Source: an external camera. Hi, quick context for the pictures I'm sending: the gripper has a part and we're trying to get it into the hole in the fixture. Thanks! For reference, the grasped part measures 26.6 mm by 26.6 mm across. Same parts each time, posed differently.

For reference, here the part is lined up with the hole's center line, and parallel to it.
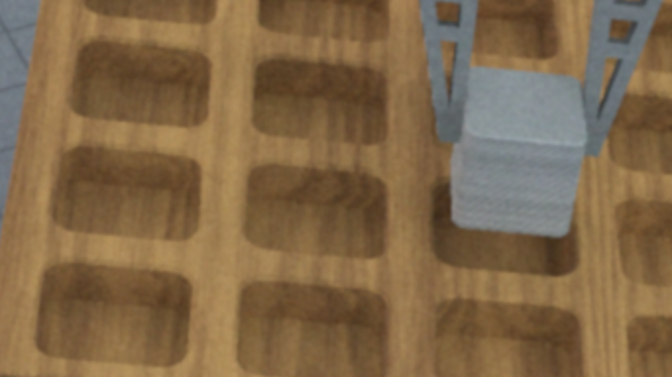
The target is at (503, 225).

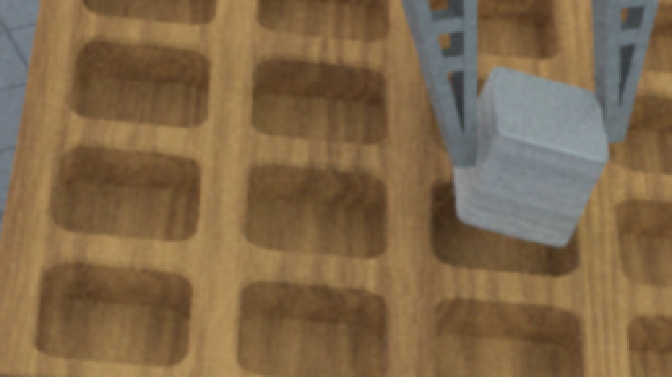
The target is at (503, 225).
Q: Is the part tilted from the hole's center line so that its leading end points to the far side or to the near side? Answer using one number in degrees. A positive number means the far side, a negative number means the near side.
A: -2

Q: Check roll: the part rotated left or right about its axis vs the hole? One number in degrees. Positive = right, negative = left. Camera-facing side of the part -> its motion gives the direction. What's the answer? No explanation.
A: 2

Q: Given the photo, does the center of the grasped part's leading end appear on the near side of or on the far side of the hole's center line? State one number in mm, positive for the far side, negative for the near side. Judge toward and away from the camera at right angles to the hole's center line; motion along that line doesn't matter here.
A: -0.7

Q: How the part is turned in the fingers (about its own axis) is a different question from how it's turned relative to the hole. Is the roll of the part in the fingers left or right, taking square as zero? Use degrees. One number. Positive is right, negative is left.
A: -20
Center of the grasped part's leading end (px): (508, 201)
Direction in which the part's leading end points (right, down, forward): [-0.35, 0.74, 0.58]

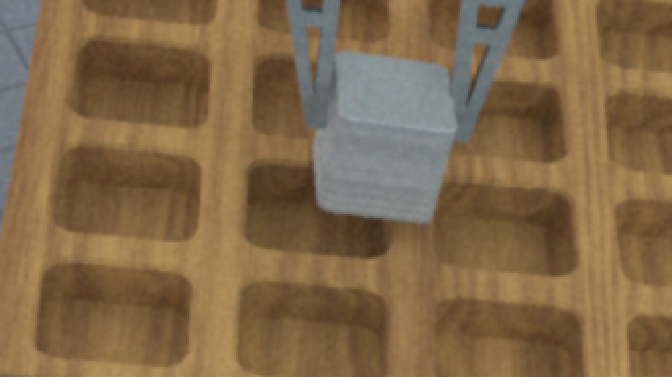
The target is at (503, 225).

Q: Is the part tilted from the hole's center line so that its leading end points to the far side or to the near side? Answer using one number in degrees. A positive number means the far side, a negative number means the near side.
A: -2

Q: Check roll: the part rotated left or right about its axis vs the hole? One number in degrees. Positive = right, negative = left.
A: 4

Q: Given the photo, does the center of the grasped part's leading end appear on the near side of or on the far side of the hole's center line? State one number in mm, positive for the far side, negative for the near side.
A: 0.1

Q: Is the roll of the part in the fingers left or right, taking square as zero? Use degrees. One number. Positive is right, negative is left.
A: 4
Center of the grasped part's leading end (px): (372, 183)
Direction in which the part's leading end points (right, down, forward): [-0.22, 0.77, 0.59]

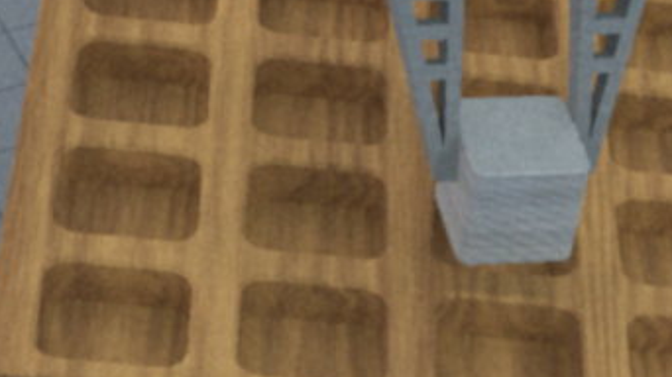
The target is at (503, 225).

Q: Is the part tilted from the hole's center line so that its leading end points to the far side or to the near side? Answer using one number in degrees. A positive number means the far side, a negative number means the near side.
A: 2

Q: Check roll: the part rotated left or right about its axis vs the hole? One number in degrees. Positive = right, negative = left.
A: 12

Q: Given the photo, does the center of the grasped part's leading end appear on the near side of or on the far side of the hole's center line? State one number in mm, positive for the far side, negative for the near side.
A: -12.7

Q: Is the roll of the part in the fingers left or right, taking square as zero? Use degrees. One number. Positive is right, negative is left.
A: -1
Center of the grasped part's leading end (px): (501, 224)
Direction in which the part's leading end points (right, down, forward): [-0.15, 0.74, 0.65]

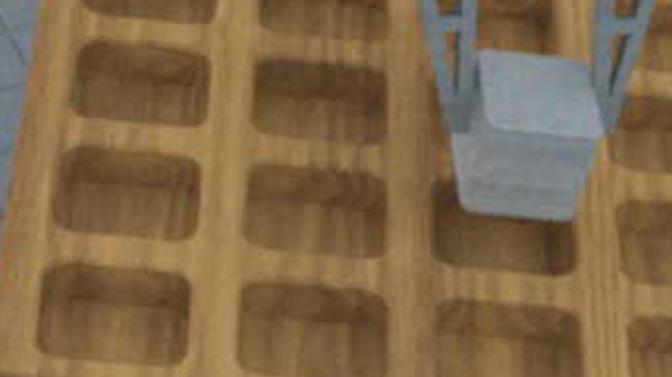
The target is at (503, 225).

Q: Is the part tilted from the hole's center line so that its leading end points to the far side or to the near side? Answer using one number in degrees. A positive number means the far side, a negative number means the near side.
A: 4

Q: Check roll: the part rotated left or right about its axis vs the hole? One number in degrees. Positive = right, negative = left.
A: 6

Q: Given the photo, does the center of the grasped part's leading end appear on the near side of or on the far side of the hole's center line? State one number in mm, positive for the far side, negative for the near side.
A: 3.3

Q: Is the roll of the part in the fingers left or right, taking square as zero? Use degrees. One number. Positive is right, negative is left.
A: 0
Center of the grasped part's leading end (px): (511, 178)
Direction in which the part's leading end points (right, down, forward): [-0.24, 0.71, 0.67]

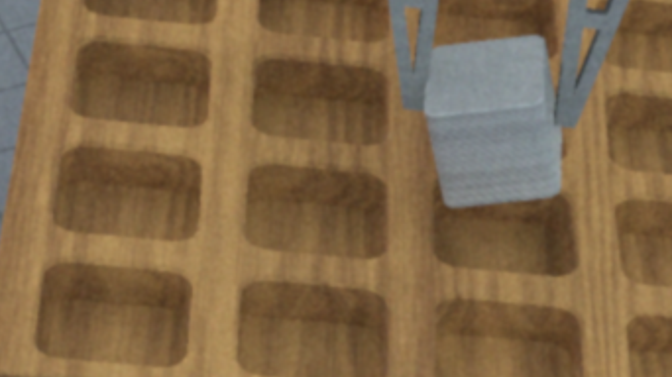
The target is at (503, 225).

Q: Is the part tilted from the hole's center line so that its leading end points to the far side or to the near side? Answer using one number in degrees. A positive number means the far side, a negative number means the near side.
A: 2

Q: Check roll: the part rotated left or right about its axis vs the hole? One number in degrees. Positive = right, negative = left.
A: -3

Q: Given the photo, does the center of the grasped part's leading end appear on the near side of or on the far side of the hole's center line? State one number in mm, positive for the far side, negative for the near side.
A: 1.8

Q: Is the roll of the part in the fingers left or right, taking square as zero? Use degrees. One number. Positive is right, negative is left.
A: -2
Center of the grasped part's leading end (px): (503, 167)
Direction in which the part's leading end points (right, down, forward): [0.16, 0.76, 0.63]
